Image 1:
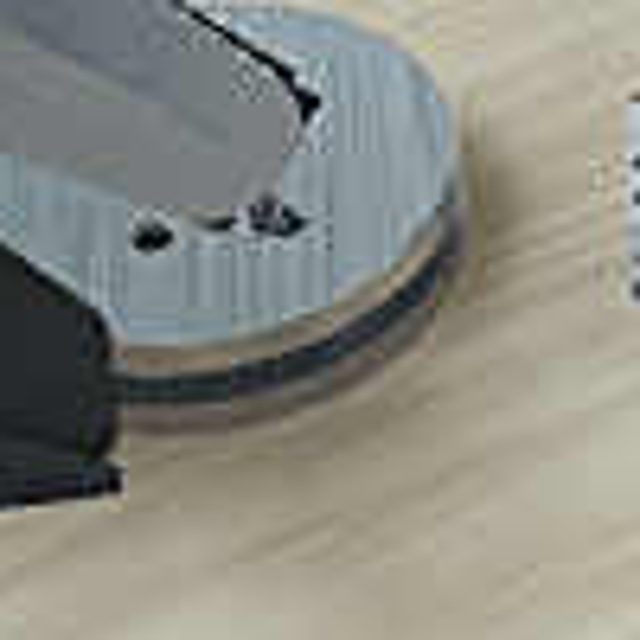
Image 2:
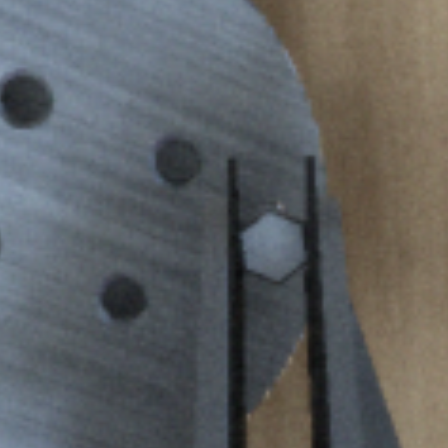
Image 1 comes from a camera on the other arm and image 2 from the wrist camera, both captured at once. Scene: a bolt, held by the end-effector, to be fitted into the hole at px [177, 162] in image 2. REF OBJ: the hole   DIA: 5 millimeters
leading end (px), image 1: (268, 227)
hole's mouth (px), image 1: (284, 221)
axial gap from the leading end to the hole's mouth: 9 mm
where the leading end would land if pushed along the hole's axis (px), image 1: (275, 280)
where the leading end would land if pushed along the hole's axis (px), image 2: (267, 209)
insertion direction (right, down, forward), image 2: [-0.14, -0.22, 0.96]
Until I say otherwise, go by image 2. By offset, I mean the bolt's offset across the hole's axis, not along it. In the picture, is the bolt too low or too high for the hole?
It's too low in the picture.
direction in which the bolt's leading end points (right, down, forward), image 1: [0.04, 0.63, 0.78]
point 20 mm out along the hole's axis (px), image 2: (177, 179)
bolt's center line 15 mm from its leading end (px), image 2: (273, 241)
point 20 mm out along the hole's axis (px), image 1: (267, 96)
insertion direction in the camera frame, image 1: [0.00, 0.58, 0.81]
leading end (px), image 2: (272, 219)
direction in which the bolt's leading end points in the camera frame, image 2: [-0.07, -0.23, 0.97]
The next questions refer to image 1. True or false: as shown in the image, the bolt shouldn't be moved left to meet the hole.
True
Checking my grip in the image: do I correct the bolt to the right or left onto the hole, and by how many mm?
Right, 2 mm
